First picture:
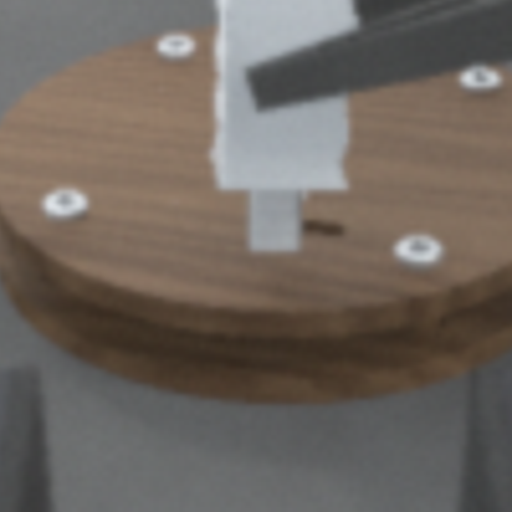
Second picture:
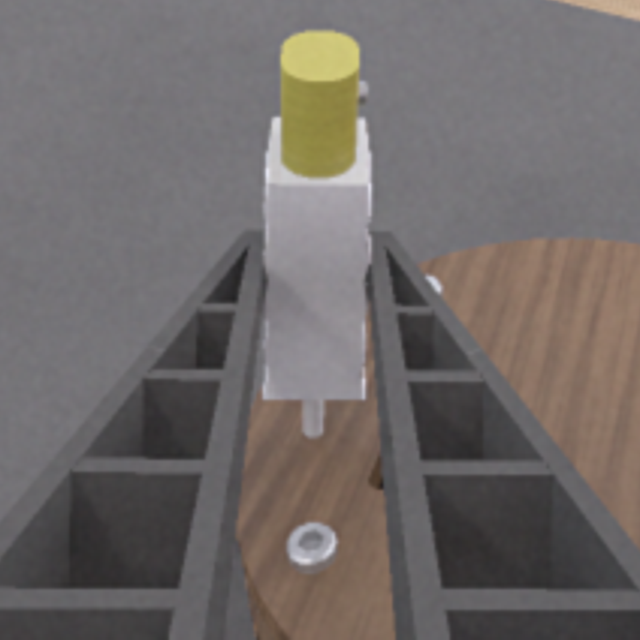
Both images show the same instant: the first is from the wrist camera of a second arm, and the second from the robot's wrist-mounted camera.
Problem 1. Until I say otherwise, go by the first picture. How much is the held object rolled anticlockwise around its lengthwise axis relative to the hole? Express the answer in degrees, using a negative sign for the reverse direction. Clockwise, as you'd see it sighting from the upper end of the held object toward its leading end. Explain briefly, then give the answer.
Across its leading end, its midline runs from (247, 247) to (300, 247)
Matched to the hole, that would run from (248, 244) to (299, 251)
So it's rolled about 20° anticlockwise
Final answer: +20
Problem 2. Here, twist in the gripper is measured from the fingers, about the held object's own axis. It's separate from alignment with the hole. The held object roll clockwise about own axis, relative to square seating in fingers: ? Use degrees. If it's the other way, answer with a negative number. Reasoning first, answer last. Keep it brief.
Across its leading end, its midline runs from (247, 247) to (300, 247)
Square in the fingers, that would run from (247, 247) to (300, 247)
So it's rolled about 0°
Final answer: 0
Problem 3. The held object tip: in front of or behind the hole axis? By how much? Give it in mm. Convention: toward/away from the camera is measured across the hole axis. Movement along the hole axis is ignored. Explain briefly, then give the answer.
The first picture: leading end at (273, 247), hole at (318, 227)
The second picture: leading end at (313, 418), hole at (385, 467)
Let g be the gap along the axis, d the offset away from the first picture's camera, and s the offset to the right in the first picture
s ≈ -5.9 mm
In the first picture it looks -2.7 mm out along the axis: 0.86 g + 0.51 d + 0.01 s = -2.7
In the second picture it looks -8.7 mm across the axis (right is positive): 0.99 d - 0.17 s = -8.7
Solving: g = 2.7 mm, d = -9.8 mm
Final answer: 9.8 mm in front
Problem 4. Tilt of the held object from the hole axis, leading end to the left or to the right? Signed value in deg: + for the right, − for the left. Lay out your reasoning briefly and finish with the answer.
Leading end at (273, 247)
30 mm back along its center line: (284, 21)
If it were straight, that would be at (273, 34)
The difference has a component of 9.8 px to the right
At about 8.26 px/mm, that's 9.8 / 8.26 = 1.2 mm
Its upper end leans asin(1.2 / 30) = 2° that way, so its leading end points to the left
Final answer: -2
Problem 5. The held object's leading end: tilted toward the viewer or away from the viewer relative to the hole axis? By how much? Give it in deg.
8 deg toward
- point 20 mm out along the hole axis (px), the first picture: (320, 93)
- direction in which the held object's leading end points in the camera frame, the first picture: [-0.04, 0.90, 0.43]
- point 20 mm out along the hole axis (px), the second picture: (368, 337)
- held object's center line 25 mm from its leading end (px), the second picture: (316, 264)
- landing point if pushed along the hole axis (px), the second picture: (316, 435)
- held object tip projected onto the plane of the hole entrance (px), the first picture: (273, 266)
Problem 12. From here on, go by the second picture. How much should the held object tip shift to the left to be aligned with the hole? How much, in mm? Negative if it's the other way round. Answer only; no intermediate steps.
-8.5
